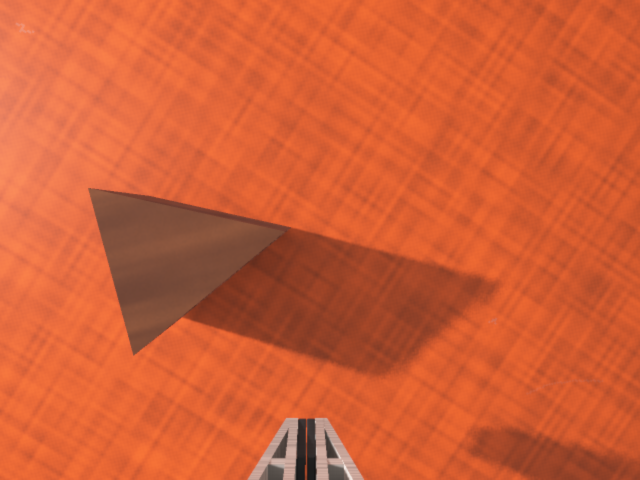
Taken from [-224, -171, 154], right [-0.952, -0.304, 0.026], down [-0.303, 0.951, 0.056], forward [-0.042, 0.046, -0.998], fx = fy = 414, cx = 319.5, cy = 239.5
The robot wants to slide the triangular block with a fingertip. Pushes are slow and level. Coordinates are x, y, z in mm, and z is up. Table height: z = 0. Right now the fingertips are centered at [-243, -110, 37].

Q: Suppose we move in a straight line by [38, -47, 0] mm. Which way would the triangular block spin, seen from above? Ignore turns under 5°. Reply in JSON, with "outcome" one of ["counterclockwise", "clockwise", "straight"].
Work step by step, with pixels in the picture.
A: The push goes from [306, 434] to [228, 239].
In the picture, it goes mostly up.
The center of mass is at [191, 252]. Projected to the push's height, it's at [175, 257].
The push's line passes right of the center of mass.
Pushing up, right of the center of mass, turns it counterclockwise.
Answer: {"outcome": "counterclockwise"}
